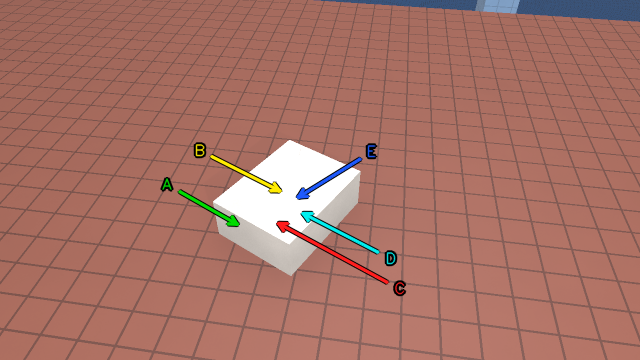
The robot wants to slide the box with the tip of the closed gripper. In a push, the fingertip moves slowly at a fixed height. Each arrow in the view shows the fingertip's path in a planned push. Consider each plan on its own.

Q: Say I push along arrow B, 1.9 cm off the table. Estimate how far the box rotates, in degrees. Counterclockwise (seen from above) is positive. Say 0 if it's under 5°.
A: 0

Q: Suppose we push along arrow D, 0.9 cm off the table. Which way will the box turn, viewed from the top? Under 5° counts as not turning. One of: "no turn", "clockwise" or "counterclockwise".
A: no turn
